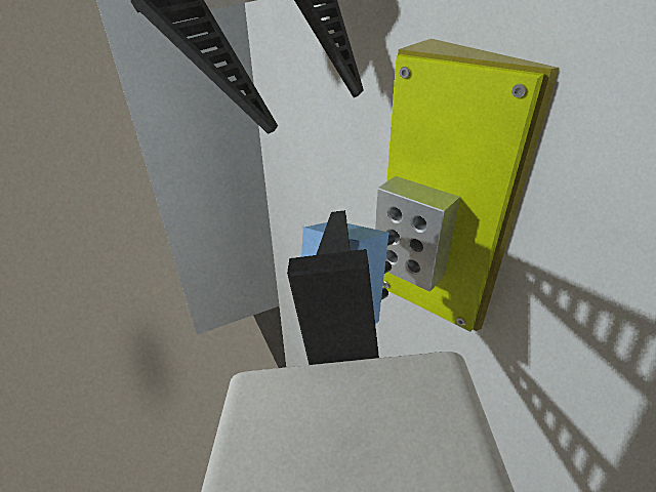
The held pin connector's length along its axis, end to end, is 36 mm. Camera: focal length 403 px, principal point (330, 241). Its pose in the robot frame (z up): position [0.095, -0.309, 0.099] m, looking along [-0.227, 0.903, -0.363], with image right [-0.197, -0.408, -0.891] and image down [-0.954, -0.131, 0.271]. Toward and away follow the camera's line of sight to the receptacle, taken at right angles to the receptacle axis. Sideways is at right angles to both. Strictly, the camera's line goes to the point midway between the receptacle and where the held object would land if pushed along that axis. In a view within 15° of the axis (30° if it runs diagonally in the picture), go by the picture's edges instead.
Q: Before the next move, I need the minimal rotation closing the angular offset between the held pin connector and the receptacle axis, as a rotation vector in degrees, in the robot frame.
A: [-8, -16, -8]
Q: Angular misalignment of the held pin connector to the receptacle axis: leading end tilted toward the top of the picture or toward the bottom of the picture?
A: Down
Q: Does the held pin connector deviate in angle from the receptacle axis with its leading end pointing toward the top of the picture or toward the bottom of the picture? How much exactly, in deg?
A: 10 deg down
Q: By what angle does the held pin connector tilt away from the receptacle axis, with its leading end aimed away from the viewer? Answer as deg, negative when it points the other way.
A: 17
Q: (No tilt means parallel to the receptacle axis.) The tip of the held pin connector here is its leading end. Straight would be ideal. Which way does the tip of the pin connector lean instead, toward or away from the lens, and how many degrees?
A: Away from the lens, 17°
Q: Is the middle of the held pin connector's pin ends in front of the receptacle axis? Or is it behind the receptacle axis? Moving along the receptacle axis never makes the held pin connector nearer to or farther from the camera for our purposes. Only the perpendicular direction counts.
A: Behind
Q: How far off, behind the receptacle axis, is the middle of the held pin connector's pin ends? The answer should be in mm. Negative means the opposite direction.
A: 4
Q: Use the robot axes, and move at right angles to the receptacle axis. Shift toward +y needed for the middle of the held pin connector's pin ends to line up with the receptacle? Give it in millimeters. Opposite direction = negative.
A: -4
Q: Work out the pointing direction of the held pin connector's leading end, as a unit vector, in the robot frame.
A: [-0.14, 0.50, -0.85]
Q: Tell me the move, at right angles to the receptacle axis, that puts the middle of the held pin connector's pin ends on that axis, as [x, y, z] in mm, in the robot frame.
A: [0.9, -3.6, -1.3]
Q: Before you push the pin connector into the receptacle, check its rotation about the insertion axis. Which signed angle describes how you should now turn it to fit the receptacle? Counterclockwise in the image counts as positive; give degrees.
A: -9°
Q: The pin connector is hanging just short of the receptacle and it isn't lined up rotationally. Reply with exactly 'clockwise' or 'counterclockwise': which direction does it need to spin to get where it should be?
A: clockwise
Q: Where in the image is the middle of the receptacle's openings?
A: (404, 241)
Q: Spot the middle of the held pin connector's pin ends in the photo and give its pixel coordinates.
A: (374, 263)
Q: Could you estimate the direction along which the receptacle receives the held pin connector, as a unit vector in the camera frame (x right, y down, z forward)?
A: [0.63, -0.45, 0.63]
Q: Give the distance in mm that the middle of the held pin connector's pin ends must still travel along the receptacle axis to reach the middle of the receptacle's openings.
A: 19 mm
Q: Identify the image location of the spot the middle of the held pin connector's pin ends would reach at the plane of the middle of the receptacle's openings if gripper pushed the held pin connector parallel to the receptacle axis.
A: (397, 243)
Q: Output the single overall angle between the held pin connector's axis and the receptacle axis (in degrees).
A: 20
